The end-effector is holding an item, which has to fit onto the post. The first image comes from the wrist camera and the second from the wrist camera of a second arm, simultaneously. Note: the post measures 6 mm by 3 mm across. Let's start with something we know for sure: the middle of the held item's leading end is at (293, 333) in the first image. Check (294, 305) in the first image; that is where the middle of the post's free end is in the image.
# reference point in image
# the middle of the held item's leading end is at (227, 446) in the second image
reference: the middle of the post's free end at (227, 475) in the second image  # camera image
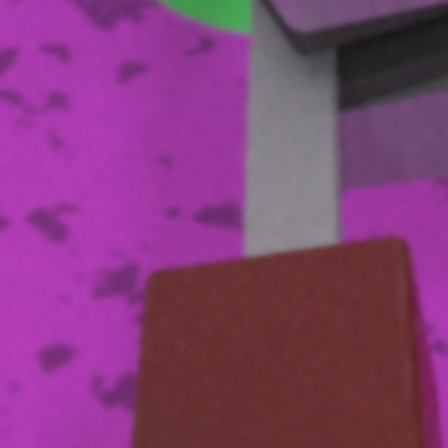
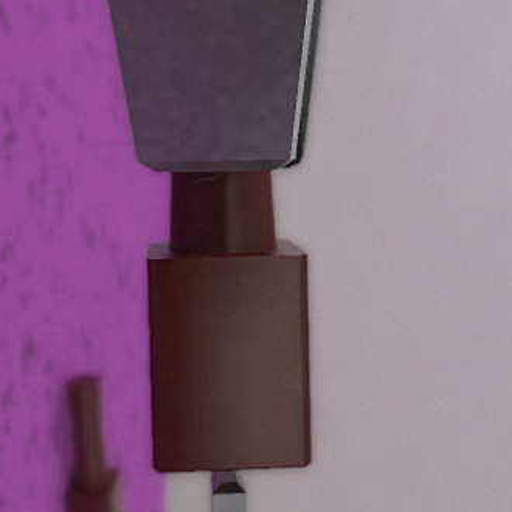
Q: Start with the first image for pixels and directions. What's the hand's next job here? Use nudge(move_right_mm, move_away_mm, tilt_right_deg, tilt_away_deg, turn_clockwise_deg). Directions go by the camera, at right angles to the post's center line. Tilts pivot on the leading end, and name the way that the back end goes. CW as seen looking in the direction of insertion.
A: nudge(0.1, 0.1, 0, 0, 0)

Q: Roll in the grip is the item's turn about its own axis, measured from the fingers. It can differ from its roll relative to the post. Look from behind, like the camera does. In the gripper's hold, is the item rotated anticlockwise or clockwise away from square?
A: It's rotated anticlockwise by 10 degrees.

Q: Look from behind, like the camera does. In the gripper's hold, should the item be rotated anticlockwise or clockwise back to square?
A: It should be rotated clockwise by 10 degrees.

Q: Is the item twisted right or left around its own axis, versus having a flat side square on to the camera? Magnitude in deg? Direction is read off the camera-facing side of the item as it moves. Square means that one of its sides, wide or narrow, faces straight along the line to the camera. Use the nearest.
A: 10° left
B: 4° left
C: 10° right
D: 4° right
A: A
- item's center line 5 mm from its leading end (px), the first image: (293, 393)
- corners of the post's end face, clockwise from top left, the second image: (218, 468), (234, 467), (237, 482), (220, 483)
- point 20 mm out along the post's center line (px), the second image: (222, 247)
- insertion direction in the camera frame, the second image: [0.02, 1.00, 0.05]
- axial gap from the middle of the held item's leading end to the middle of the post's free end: 2.6 mm
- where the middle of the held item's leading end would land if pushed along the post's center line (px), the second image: (228, 475)
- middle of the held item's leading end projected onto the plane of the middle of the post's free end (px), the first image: (293, 304)
